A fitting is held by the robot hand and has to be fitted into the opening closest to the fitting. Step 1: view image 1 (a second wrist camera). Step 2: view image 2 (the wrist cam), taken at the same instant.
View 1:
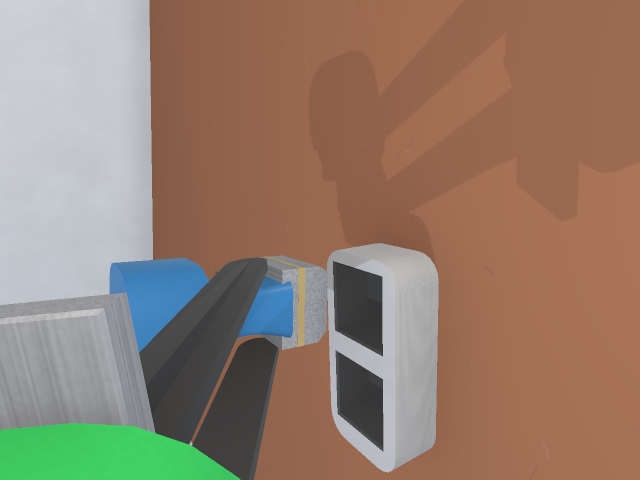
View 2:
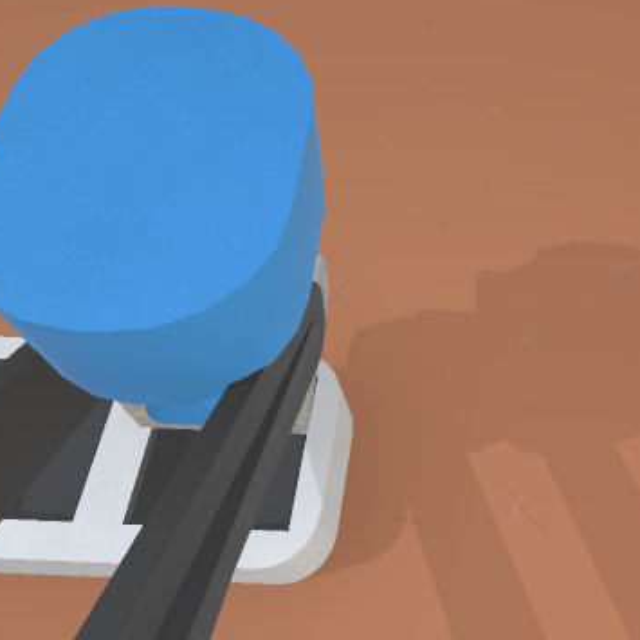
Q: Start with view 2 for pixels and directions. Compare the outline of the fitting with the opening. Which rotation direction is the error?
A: Counterclockwise
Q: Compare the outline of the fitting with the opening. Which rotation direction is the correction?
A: Clockwise
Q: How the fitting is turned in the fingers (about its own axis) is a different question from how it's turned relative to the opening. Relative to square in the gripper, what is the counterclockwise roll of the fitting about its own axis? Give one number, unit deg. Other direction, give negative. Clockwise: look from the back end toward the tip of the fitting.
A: 0
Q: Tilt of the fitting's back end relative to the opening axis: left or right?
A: right
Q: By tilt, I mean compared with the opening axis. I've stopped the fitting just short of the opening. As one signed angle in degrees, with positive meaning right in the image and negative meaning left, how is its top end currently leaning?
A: 5°
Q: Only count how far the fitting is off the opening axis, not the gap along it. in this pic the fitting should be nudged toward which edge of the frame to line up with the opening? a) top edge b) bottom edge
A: b
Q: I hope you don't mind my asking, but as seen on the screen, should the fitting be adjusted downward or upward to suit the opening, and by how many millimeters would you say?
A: Downward, 12.7 mm
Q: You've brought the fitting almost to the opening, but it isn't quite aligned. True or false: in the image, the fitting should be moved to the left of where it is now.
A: True
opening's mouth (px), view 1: (356, 305)
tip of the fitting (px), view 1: (311, 294)
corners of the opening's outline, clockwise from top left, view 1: (334, 263), (380, 278), (381, 353), (336, 328)
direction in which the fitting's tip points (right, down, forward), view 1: [0.84, -0.05, 0.54]
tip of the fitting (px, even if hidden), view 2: (246, 366)
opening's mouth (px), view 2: (226, 445)
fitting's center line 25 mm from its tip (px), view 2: (225, 317)
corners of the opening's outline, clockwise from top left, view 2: (173, 371), (313, 378), (284, 526), (128, 519)
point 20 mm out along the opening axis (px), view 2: (199, 416)
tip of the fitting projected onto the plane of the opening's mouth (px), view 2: (262, 390)
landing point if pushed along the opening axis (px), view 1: (339, 287)
